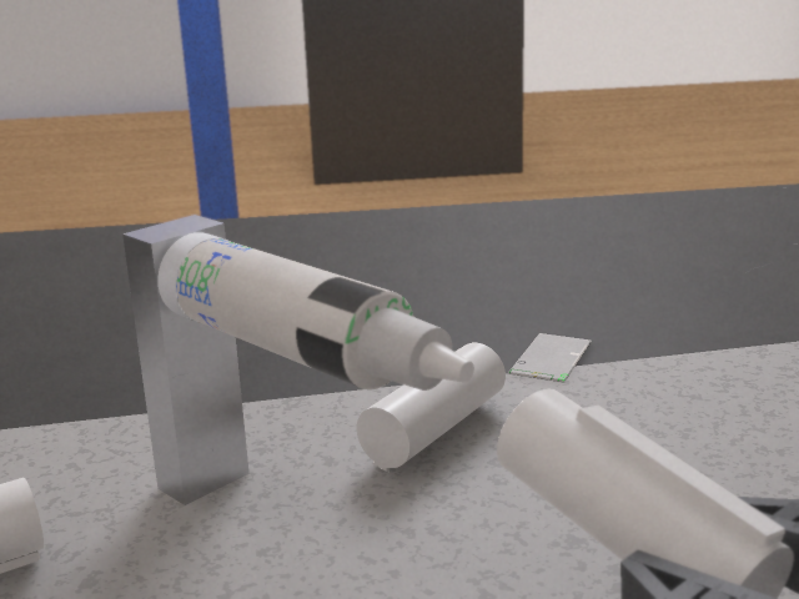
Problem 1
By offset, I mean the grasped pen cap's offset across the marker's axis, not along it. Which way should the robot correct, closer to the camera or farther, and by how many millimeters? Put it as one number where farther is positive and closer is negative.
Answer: -12 mm

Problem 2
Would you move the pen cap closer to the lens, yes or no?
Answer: Yes

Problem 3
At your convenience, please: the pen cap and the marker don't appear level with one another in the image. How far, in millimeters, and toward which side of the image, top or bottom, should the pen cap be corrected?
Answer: Toward the top, 6 mm

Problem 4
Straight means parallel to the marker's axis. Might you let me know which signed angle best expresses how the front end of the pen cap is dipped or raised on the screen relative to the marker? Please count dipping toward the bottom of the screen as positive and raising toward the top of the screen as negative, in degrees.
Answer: -13°
